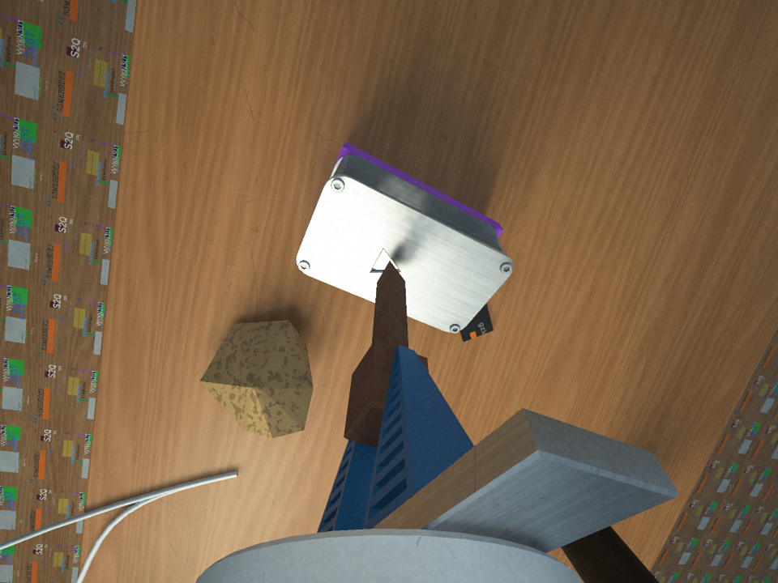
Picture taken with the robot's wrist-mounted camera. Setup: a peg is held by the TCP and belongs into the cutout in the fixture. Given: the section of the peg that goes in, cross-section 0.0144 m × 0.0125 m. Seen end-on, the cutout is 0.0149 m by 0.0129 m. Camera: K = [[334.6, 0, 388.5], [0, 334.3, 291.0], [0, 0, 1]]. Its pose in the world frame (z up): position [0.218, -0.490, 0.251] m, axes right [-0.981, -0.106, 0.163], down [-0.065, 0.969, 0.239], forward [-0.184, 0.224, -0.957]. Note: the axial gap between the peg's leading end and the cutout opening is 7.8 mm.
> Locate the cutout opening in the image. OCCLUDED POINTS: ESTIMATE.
[384, 264]
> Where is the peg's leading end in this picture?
[390, 274]
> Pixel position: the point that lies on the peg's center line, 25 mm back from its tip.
[390, 305]
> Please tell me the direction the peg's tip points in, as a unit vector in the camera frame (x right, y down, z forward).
[0.01, -0.58, 0.82]
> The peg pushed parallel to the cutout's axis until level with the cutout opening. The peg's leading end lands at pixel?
[390, 266]
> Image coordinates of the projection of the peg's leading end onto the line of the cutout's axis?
[383, 272]
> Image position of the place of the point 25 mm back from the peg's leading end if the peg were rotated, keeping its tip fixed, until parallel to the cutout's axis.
[389, 306]
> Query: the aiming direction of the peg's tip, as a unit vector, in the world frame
[-0.13, -0.38, -0.92]
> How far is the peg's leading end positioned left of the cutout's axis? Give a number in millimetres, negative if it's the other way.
-3.3
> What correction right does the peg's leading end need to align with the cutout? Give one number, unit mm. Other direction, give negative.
-3.3
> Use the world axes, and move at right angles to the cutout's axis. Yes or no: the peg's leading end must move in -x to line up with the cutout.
no
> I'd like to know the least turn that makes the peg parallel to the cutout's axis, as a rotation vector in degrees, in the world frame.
[-1, 0, 0]
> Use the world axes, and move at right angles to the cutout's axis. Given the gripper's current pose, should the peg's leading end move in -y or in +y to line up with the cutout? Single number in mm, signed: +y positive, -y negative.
-0.6
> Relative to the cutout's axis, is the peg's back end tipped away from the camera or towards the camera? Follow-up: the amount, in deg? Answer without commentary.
1° towards
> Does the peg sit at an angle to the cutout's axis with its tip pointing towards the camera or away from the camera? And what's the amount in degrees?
1° away
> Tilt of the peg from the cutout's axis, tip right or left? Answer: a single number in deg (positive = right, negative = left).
-1
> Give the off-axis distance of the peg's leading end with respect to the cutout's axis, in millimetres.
3.4
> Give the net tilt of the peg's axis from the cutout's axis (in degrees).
1
